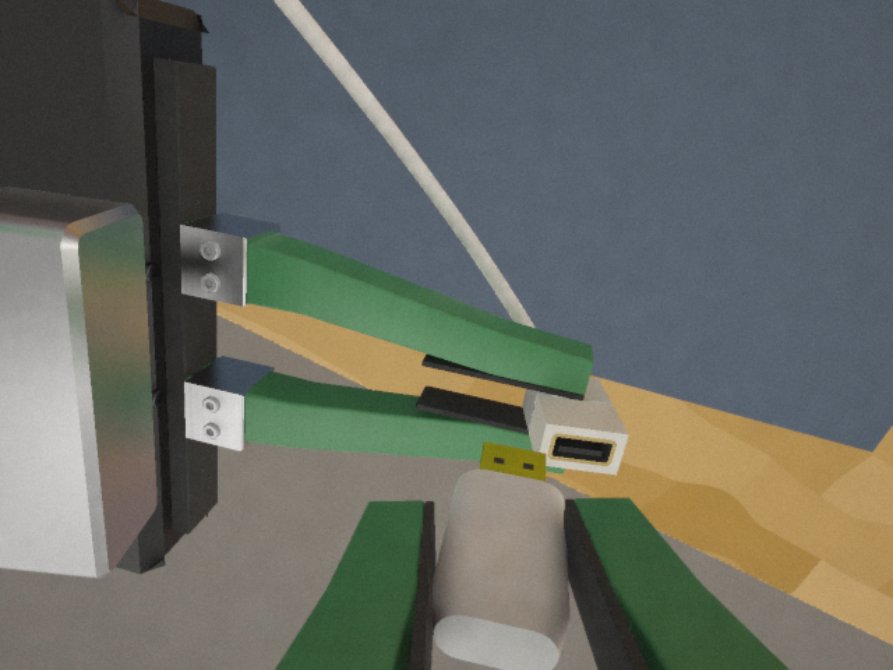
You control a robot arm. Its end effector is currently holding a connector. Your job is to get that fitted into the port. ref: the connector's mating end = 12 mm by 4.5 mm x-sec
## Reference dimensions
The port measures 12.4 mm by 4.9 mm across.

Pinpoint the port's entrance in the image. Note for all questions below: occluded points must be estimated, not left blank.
[582, 449]
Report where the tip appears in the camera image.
[513, 456]
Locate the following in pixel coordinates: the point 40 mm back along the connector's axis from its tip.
[496, 630]
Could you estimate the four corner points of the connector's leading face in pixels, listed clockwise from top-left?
[483, 440], [546, 452], [542, 472], [480, 460]
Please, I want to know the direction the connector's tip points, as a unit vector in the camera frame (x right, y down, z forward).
[0.16, -0.36, 0.92]
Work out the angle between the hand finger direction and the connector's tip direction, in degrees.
13°
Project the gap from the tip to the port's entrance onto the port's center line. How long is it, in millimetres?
12.7 mm
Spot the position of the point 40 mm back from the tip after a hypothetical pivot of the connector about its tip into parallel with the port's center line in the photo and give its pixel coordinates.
[545, 638]
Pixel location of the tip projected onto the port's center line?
[595, 486]
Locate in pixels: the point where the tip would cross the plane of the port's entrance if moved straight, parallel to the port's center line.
[507, 422]
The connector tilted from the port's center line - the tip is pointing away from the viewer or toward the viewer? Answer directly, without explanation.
Away
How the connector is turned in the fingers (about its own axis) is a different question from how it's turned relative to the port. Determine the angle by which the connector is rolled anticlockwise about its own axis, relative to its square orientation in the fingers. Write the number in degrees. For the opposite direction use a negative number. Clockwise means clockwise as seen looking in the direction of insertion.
-8
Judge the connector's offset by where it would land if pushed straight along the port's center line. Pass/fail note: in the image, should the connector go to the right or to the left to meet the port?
To the right
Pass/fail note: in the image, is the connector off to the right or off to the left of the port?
Off to the left
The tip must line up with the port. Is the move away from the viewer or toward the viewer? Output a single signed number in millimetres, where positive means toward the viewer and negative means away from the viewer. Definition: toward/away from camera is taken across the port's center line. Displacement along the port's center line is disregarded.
-11.4
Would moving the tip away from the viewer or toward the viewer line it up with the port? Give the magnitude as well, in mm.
Away, 11.4 mm
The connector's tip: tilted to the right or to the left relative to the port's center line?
Right
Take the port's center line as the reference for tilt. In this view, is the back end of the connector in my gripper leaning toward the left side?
Yes
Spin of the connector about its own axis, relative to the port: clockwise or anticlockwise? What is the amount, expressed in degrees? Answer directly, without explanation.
Anticlockwise, 1°
